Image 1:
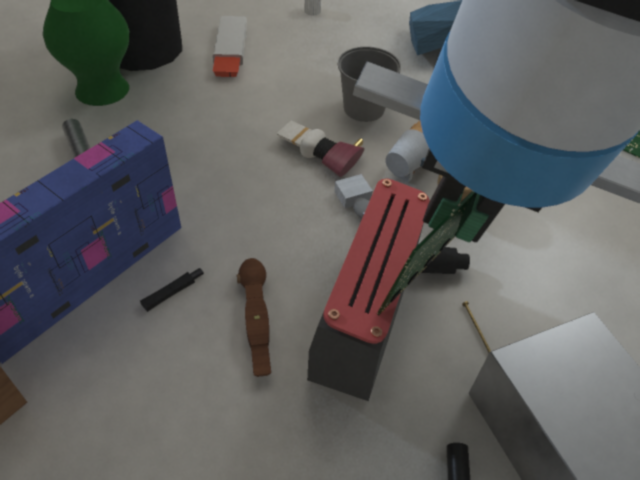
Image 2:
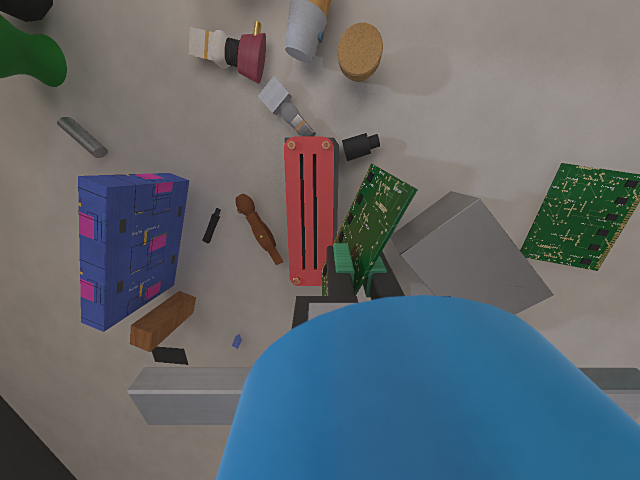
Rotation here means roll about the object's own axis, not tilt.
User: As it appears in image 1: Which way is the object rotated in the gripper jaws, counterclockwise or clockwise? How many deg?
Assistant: 22 degrees clockwise

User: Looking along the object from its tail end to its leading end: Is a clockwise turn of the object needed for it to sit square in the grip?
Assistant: No

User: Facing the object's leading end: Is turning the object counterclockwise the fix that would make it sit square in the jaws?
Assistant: No
